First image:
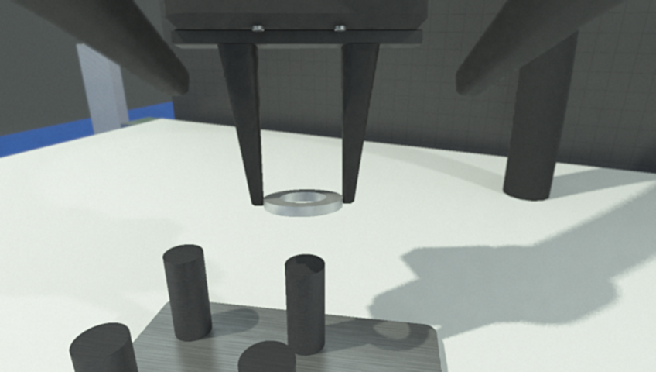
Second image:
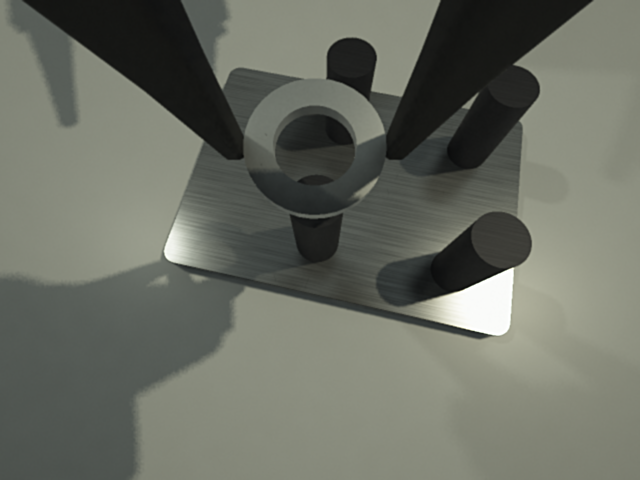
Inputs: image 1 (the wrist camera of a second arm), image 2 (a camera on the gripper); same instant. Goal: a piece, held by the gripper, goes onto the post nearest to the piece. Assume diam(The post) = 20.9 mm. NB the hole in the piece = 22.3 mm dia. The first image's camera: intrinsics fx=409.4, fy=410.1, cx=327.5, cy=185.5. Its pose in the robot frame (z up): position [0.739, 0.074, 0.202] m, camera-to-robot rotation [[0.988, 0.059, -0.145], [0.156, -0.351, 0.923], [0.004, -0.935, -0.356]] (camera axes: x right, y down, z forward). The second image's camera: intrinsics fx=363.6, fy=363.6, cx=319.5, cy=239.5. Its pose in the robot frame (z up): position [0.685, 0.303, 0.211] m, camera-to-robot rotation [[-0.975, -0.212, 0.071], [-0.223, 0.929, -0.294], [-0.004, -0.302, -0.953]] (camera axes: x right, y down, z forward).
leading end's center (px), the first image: (303, 206)
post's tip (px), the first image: (304, 264)
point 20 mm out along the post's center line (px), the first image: (304, 228)
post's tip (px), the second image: (315, 200)
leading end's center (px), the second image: (315, 151)
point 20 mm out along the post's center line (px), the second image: (315, 174)
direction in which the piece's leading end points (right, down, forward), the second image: [0.00, 0.14, 0.99]
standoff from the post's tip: 32.3 mm
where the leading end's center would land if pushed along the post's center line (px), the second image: (316, 199)
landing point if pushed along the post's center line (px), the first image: (304, 264)

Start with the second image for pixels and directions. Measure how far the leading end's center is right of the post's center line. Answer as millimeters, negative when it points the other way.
0.2

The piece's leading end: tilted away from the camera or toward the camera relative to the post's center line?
away

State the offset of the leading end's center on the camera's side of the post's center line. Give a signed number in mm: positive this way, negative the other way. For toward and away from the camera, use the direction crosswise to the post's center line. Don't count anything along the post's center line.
-0.6

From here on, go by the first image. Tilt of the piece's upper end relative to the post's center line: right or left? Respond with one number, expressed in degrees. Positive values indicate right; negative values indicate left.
0
